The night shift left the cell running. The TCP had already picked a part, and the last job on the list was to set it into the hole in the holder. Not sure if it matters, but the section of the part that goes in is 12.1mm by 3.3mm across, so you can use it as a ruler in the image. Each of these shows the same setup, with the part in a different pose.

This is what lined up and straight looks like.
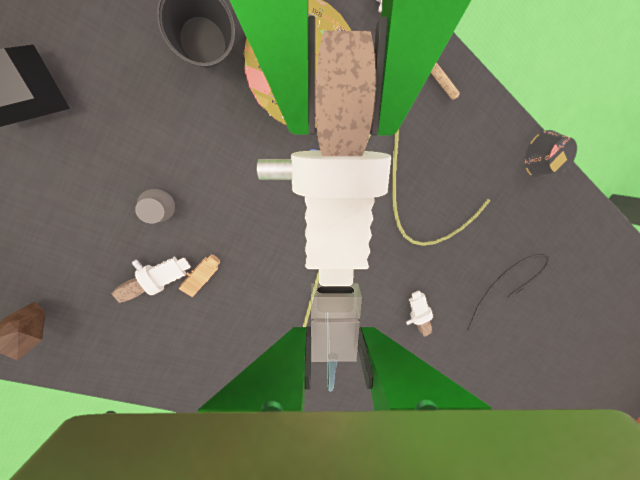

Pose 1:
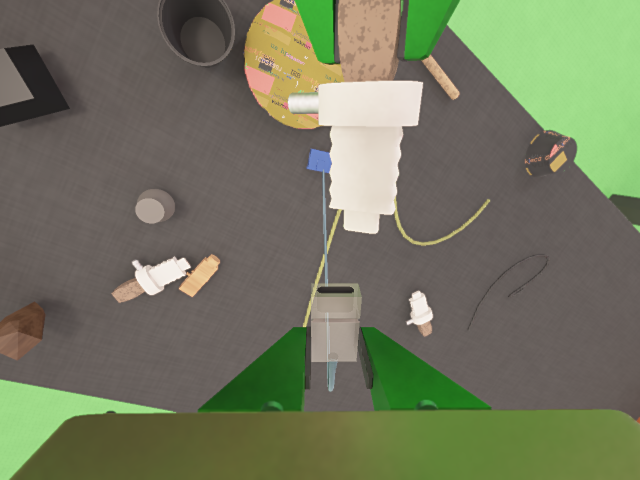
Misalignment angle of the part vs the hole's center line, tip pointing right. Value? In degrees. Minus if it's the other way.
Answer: 0.9
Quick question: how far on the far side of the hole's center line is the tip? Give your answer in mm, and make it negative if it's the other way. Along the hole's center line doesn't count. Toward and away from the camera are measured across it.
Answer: 5.7
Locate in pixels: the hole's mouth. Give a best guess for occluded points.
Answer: [335, 289]
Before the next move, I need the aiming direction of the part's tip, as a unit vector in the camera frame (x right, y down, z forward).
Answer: [0.01, 0.91, 0.41]

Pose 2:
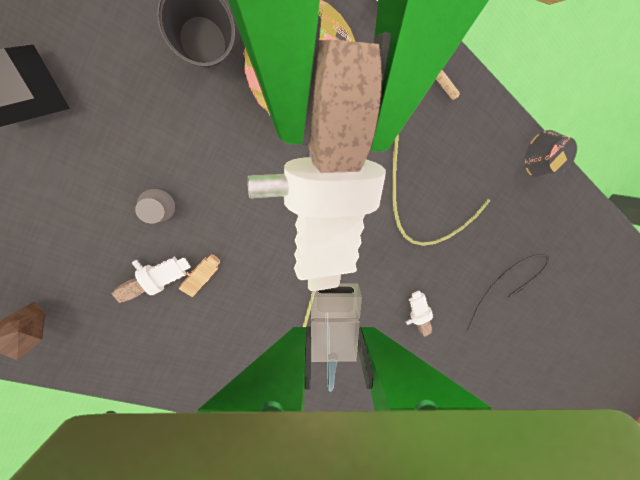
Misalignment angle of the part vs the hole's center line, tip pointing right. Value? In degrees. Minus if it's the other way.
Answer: -3.7
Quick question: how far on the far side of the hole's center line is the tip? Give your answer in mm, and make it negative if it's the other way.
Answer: 1.5
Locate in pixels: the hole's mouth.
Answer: [335, 289]
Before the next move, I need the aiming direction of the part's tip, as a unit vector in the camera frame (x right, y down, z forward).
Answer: [-0.07, 0.84, 0.54]
